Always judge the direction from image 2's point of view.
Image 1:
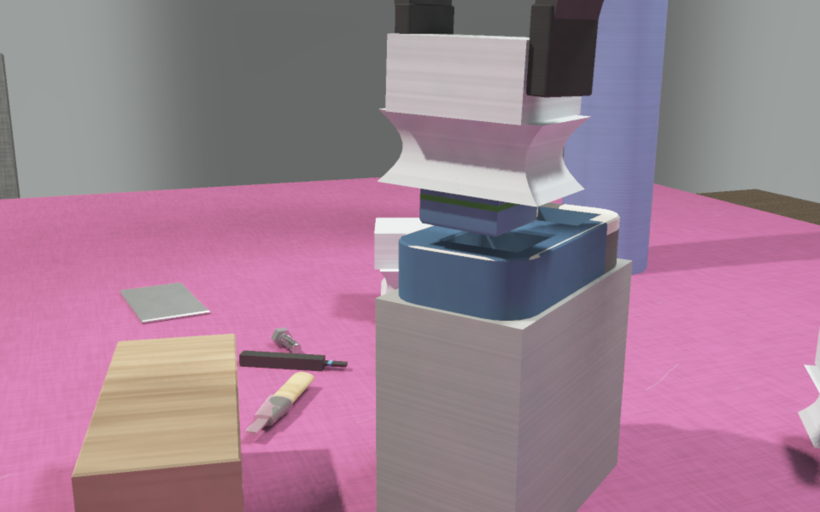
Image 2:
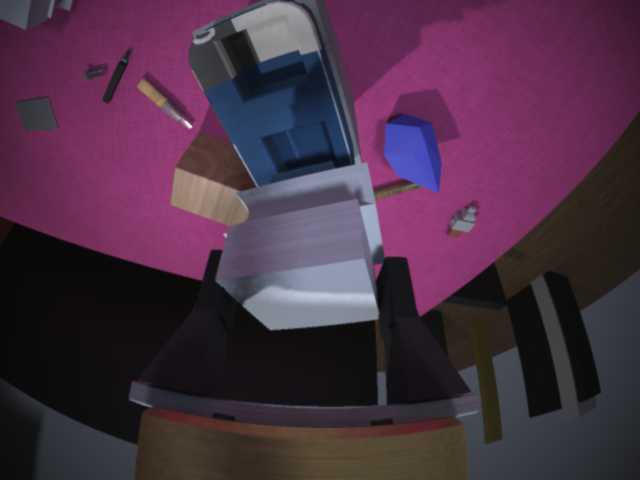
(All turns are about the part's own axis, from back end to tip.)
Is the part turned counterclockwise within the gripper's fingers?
yes
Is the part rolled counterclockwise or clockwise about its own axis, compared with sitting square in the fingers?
counterclockwise
